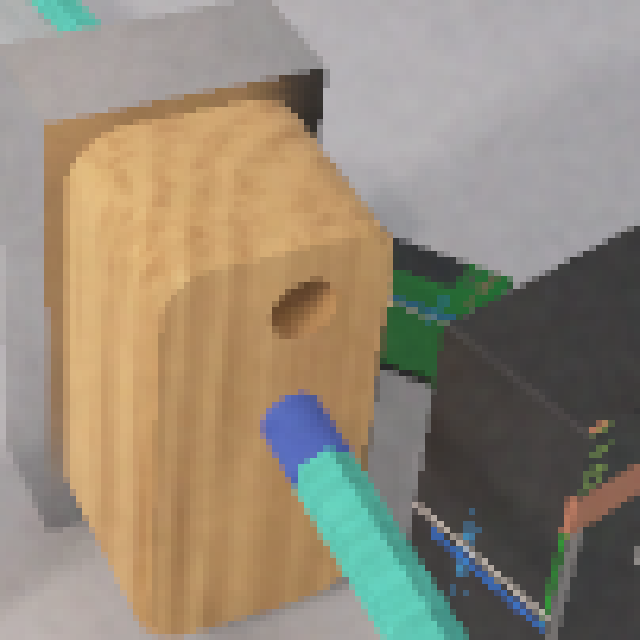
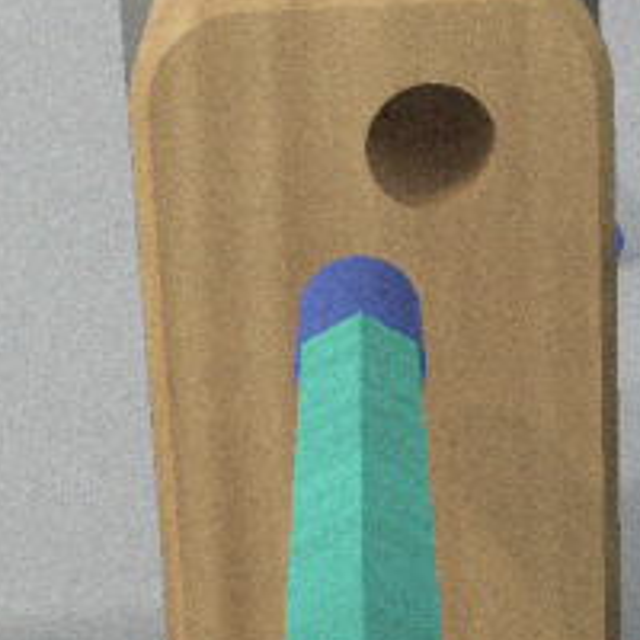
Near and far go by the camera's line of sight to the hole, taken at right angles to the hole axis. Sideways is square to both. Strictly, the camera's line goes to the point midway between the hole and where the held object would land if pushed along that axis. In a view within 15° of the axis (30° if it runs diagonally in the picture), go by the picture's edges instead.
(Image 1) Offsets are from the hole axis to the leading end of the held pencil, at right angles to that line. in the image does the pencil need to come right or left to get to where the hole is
right
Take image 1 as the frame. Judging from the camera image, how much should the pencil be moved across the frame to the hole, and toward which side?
8.9 mm toward the right
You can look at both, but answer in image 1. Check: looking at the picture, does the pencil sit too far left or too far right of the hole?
Too far left
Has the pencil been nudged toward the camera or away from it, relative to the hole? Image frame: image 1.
Away from it
